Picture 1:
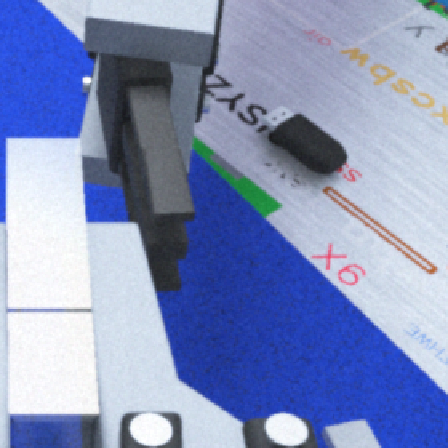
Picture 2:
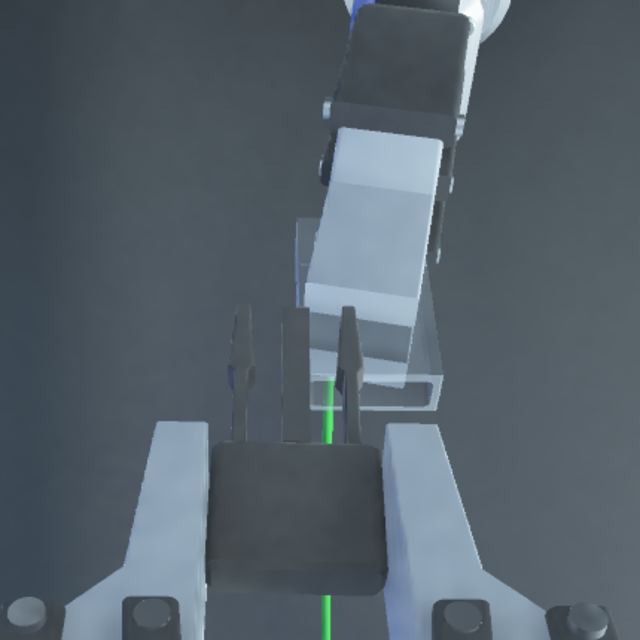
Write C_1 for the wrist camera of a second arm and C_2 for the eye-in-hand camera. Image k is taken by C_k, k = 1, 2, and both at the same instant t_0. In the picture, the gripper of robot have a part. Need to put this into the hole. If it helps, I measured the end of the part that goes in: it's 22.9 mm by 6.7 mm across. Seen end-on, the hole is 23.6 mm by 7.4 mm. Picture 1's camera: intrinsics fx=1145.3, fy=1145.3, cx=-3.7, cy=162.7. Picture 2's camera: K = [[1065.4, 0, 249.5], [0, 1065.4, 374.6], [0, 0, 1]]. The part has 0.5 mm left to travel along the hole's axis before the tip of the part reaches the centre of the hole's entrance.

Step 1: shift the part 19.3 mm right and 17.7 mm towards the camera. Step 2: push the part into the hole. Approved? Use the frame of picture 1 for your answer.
No. That move goes the wrong way. Swing the part's rear end 4 degrees right, pivoting on its tip. Move the part 19.3 mm left and 17.7 mm towards the camera. Then slide it straight in.
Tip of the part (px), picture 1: (167, 254)
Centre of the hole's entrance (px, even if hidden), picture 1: (40, 196)
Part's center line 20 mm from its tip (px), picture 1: (148, 165)
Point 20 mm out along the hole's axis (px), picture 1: (37, 105)
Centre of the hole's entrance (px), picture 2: (370, 394)
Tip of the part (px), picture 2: (295, 317)
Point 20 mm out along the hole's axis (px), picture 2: (377, 478)
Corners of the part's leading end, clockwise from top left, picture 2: (237, 303), (355, 306), (352, 330), (237, 328)
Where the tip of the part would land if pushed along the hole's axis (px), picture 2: (295, 315)
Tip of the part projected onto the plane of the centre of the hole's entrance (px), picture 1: (167, 256)
